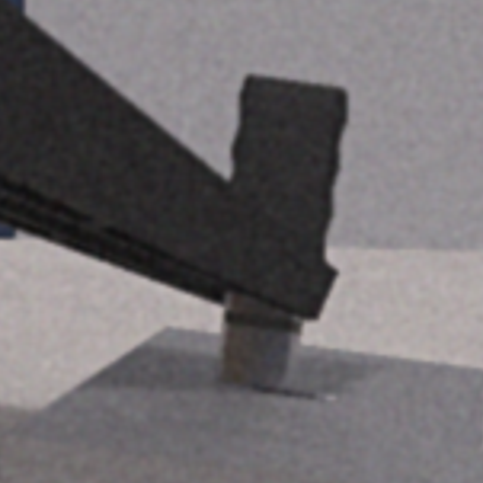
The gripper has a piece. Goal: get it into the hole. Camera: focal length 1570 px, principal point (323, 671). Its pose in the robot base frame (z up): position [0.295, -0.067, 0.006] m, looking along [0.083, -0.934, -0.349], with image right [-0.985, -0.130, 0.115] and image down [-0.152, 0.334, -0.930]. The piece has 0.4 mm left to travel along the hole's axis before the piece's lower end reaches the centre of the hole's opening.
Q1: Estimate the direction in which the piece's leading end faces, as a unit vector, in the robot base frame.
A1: [0.01, 0.25, -0.97]
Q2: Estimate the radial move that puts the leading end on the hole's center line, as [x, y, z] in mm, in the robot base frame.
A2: [-4.9, -0.7, 0.0]
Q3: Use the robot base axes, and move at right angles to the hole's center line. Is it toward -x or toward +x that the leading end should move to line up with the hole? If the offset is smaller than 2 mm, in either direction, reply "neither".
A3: -x
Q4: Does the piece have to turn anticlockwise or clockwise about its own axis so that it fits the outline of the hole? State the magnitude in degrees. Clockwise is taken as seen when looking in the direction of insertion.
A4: 0°
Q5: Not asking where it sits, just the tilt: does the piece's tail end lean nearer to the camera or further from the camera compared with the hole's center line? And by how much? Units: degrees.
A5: 14° further
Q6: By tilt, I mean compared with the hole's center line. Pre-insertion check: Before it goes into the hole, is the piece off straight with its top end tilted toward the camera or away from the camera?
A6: Its top end is tilted 14° away from the camera.
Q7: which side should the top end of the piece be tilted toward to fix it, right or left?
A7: left
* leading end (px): (252, 385)
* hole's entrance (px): (294, 394)
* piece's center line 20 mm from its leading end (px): (278, 210)
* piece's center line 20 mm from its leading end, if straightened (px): (270, 206)
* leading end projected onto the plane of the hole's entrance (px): (251, 389)
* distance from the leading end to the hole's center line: 4.9 mm
